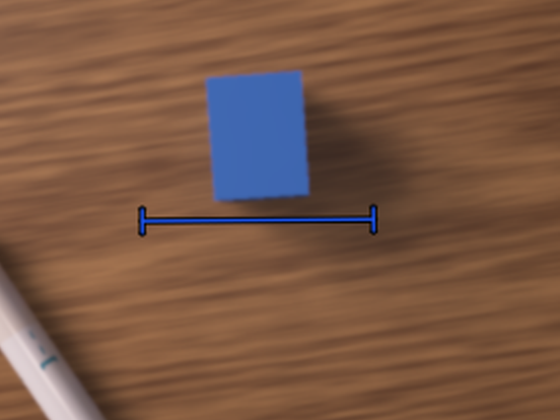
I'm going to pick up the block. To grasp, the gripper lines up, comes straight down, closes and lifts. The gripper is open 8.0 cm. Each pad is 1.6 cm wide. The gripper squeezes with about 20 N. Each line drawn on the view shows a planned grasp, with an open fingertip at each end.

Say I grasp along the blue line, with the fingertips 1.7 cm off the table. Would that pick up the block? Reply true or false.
false
